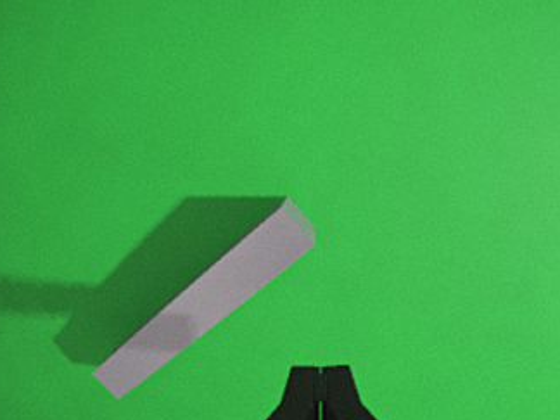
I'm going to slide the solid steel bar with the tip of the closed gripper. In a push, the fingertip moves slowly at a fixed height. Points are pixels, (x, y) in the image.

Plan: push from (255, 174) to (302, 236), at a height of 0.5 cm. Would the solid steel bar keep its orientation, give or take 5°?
No
